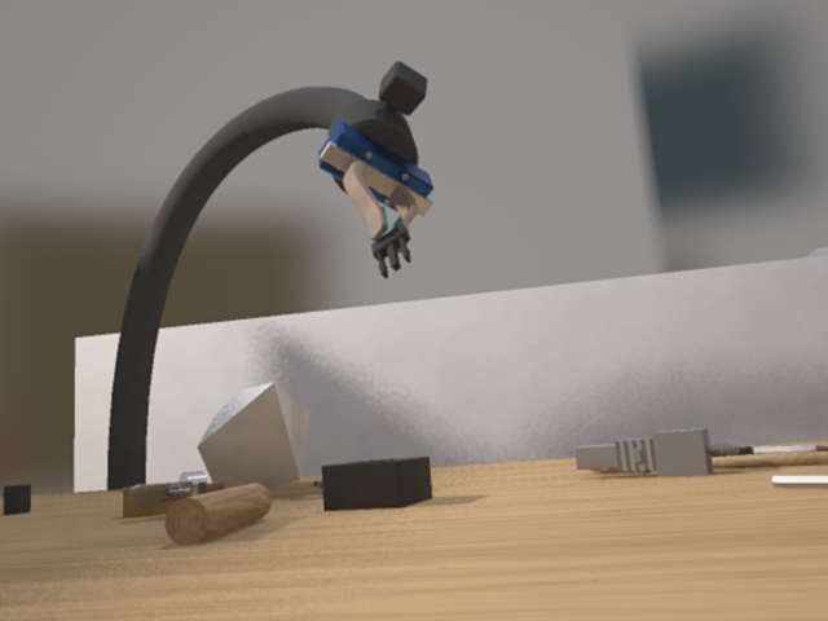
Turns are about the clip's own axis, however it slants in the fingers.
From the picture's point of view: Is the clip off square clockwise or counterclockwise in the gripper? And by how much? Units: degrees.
19 degrees clockwise
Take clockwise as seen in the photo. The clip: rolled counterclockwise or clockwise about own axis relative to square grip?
Clockwise
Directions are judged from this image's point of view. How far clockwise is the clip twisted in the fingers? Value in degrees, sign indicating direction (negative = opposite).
19
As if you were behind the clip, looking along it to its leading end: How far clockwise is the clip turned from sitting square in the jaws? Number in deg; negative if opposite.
-19
